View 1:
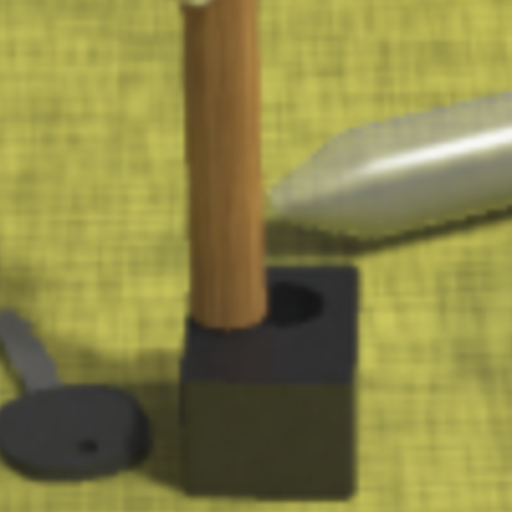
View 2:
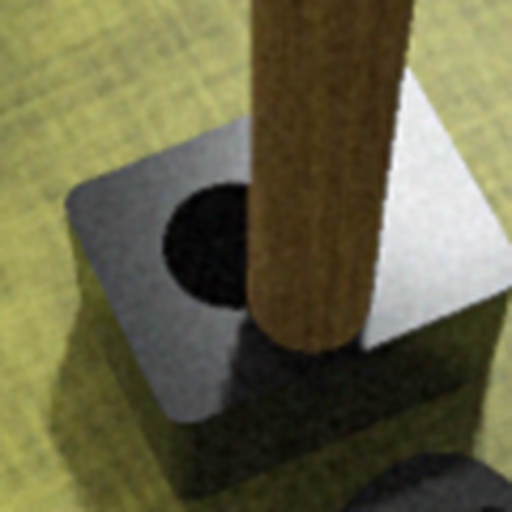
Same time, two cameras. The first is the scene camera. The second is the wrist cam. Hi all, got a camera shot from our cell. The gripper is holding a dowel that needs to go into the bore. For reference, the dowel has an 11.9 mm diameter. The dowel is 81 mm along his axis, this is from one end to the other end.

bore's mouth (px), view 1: [281, 304]
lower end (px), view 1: [227, 309]
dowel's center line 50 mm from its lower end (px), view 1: [220, 26]
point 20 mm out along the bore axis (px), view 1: [279, 194]
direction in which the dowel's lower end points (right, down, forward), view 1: [-0.03, 0.81, 0.58]
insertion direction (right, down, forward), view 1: [-0.03, 0.81, 0.58]
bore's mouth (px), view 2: [234, 245]
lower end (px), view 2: [310, 294]
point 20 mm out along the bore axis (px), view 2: [233, 140]
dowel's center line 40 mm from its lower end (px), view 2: [327, 66]
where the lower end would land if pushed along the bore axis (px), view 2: [310, 300]
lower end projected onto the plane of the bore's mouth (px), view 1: [228, 316]

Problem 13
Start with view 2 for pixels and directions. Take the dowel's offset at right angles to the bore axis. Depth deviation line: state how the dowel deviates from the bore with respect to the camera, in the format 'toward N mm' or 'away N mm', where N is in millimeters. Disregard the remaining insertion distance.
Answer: toward 5.6 mm

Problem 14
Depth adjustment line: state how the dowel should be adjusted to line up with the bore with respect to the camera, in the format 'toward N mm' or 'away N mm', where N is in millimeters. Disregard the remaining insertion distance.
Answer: away 5.6 mm

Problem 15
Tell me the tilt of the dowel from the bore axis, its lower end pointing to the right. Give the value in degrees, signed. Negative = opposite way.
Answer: 0.0

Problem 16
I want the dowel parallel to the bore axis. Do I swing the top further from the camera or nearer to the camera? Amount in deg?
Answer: 0.0°

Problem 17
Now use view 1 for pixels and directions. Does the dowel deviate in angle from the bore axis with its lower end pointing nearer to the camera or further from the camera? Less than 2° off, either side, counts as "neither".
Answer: neither
